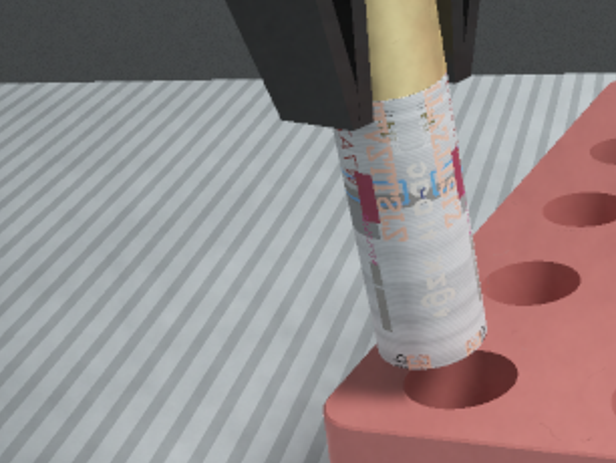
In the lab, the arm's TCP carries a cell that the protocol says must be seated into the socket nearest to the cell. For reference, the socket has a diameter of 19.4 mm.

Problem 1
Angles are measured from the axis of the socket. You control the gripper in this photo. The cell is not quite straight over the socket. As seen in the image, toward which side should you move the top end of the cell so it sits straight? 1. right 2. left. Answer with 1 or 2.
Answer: 1
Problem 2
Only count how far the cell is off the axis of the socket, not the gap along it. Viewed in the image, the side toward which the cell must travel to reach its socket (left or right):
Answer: Right
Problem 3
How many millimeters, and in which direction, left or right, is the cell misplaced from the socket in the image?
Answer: 4.0 mm, left
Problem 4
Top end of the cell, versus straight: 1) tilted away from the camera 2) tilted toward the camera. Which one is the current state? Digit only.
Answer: 2
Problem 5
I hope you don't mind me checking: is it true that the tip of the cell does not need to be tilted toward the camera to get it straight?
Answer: No
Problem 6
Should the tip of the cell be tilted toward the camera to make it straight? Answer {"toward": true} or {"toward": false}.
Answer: {"toward": true}
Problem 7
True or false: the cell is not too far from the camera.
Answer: False
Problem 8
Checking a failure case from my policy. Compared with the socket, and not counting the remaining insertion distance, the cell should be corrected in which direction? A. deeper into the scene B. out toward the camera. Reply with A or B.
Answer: B
